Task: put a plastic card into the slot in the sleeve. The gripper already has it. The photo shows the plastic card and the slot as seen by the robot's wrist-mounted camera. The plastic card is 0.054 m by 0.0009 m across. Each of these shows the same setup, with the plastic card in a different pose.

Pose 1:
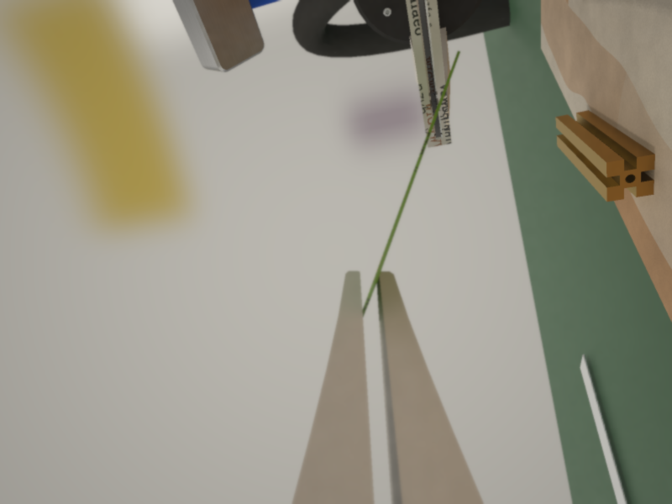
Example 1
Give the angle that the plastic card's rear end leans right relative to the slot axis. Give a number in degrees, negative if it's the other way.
-19

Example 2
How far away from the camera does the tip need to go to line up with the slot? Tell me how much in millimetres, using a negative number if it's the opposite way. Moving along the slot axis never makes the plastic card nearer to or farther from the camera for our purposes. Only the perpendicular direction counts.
-10.2

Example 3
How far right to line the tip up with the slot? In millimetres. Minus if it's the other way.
0.0

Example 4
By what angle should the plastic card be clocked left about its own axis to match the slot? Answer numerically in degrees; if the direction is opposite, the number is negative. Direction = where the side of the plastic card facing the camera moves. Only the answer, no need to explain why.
+23

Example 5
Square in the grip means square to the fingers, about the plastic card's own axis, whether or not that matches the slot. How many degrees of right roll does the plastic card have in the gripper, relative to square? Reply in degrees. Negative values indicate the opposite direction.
+3
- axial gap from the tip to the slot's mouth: 8.6 mm

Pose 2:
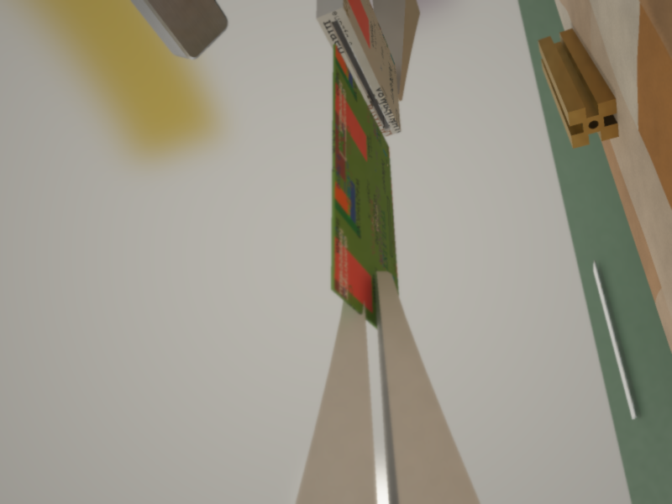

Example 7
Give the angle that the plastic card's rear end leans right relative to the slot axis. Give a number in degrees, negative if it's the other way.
0

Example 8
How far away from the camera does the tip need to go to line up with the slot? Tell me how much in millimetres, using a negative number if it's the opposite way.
+0.4

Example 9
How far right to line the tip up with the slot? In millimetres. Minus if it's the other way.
+0.1

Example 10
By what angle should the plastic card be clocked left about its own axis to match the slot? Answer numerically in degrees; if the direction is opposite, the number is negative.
0

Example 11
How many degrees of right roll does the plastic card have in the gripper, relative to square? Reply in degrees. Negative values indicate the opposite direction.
-26
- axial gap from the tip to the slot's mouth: 10.3 mm

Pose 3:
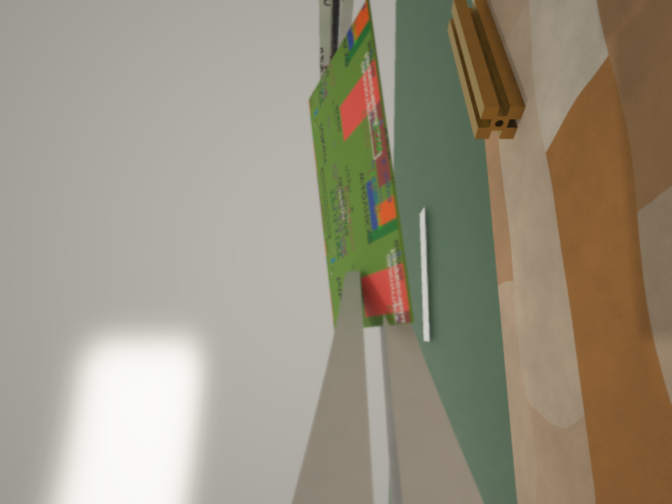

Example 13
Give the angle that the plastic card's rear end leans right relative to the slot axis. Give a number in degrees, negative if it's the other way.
+6

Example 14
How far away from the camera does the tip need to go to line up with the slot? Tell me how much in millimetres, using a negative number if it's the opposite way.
-4.0

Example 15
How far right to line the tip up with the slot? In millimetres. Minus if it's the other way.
+0.4

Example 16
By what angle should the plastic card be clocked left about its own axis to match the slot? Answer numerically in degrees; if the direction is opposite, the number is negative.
+18

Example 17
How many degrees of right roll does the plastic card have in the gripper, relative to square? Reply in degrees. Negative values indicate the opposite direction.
+19
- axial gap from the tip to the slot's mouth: 2.4 mm

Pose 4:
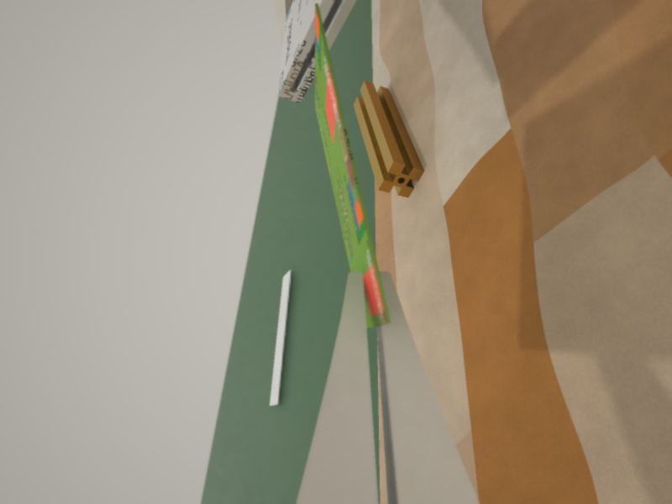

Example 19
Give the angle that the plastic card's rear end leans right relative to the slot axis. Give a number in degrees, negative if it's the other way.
+14

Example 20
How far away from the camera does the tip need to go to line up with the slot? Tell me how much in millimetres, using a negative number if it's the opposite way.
+2.7

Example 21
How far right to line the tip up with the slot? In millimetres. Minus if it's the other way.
+0.6

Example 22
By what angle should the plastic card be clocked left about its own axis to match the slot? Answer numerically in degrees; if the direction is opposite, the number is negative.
-23

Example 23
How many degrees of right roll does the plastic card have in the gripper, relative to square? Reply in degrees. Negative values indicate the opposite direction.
+1
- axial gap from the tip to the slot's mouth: 13.6 mm

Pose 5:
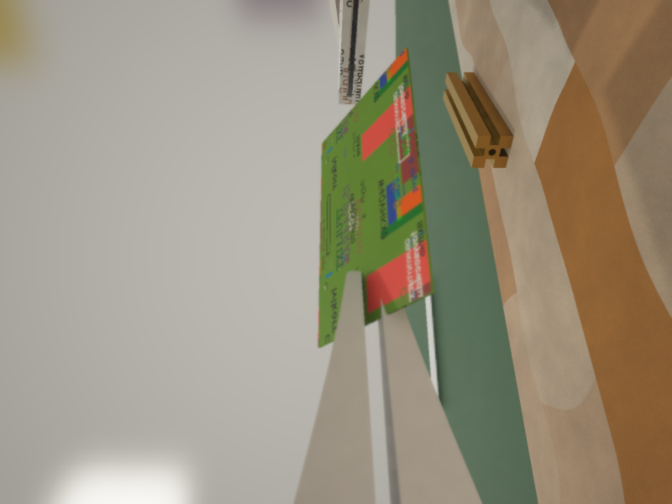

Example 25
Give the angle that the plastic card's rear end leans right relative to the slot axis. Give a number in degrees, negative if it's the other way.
0

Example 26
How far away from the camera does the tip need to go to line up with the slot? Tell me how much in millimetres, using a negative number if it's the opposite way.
-2.1

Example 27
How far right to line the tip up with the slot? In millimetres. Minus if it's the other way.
-1.8

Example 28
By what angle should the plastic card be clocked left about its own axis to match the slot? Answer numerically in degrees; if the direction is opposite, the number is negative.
+30

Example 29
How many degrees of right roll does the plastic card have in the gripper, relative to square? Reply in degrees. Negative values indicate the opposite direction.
+30
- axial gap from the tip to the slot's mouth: 28.4 mm

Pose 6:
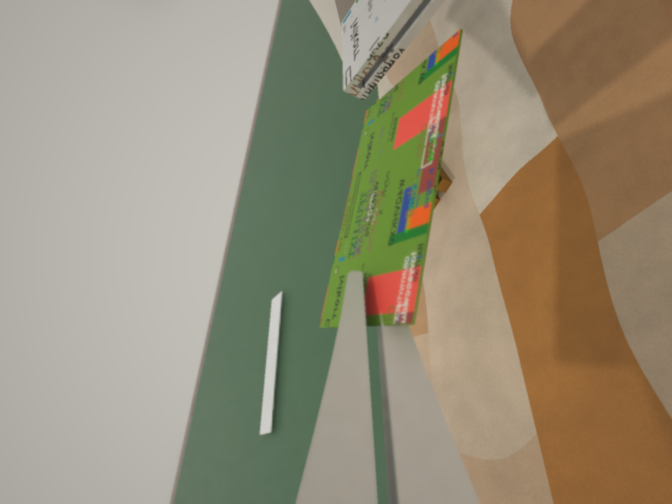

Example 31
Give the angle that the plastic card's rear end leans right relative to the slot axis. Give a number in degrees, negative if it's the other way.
-15

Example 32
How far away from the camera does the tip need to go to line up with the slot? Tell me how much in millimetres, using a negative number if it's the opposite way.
-5.5

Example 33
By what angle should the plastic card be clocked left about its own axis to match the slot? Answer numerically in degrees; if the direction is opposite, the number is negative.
-2

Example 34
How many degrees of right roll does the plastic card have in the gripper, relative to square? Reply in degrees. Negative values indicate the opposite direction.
+25
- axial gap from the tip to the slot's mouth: 14.7 mm

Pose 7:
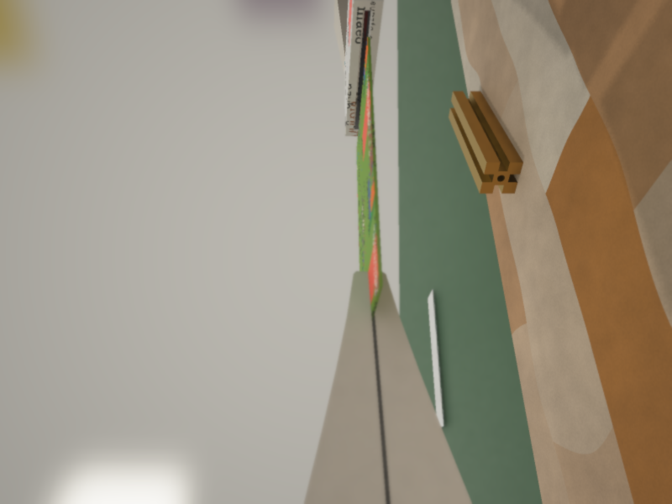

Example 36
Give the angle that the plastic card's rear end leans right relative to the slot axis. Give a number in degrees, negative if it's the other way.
0

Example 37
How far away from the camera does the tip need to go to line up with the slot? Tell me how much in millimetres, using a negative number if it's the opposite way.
0.0

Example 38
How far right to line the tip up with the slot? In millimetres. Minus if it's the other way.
0.0

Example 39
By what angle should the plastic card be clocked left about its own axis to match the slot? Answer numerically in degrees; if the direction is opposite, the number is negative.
0

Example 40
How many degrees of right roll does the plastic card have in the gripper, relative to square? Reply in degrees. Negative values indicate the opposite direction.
0
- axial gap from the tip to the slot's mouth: 11.3 mm

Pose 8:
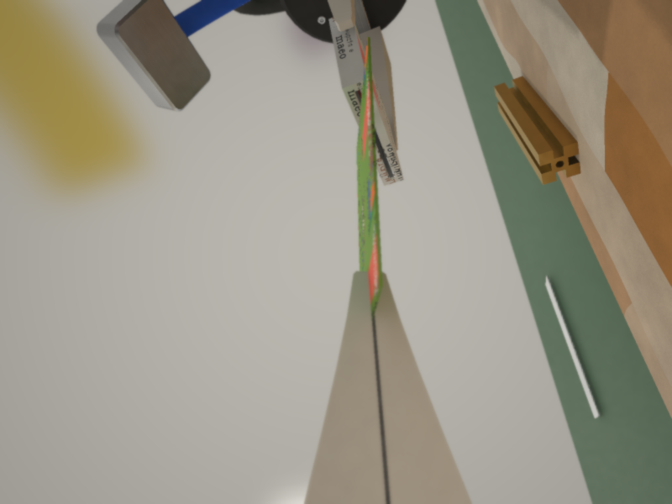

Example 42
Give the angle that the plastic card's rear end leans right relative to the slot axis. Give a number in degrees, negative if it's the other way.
-8

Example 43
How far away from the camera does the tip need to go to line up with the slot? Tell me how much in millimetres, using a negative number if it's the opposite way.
+25.4

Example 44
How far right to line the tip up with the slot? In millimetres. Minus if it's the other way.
+2.2

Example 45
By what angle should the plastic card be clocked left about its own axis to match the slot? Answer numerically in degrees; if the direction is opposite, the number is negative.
+21

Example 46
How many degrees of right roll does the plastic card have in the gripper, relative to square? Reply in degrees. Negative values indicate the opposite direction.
0
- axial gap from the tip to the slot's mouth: 3.2 mm
